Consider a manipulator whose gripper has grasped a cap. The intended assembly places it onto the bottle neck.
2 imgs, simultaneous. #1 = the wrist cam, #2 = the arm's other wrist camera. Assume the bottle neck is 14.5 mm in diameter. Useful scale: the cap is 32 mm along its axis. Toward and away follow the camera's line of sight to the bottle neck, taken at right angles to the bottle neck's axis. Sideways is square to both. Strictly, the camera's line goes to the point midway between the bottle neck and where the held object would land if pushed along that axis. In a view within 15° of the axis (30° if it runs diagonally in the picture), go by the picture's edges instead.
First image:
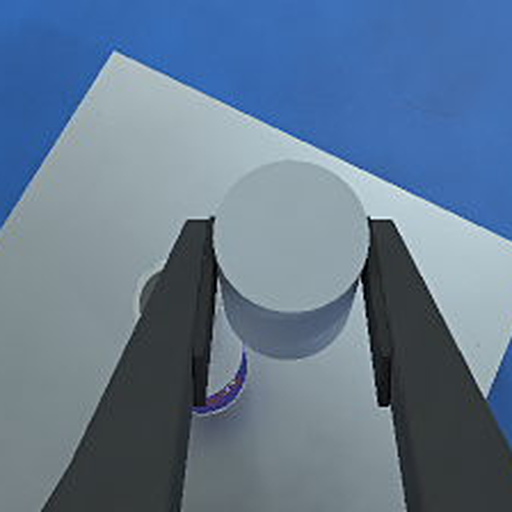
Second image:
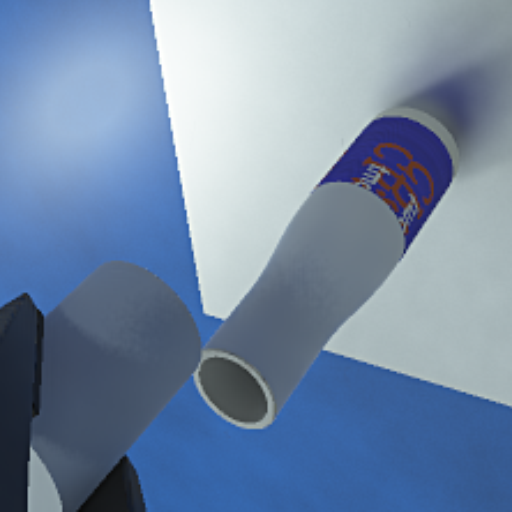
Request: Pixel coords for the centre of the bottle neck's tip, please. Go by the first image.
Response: (175, 302)
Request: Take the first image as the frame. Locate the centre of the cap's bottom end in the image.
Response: (287, 294)
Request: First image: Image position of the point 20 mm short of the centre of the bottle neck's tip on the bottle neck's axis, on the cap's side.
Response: (163, 274)
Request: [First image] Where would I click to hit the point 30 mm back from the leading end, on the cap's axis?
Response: (291, 237)
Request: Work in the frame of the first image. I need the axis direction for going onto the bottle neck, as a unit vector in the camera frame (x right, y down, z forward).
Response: [0.00, 0.43, 0.90]
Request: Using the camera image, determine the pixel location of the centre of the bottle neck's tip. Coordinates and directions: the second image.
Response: (232, 390)
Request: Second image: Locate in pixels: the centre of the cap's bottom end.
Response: (144, 319)
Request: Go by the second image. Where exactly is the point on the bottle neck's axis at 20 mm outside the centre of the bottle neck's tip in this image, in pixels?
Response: (162, 484)
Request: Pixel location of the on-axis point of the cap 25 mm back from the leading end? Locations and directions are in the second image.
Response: (35, 434)
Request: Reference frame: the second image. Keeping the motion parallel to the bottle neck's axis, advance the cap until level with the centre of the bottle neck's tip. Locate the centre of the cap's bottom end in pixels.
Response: (171, 288)
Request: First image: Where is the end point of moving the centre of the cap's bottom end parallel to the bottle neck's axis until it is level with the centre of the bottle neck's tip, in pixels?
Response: (287, 303)
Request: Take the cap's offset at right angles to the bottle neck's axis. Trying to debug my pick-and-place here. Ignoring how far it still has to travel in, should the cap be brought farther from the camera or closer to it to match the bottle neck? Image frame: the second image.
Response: Farther
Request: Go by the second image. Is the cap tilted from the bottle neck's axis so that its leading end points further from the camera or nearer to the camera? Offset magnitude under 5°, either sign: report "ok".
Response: ok
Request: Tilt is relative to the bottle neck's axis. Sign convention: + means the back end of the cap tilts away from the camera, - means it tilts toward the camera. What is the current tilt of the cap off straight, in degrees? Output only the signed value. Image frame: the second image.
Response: +1.5
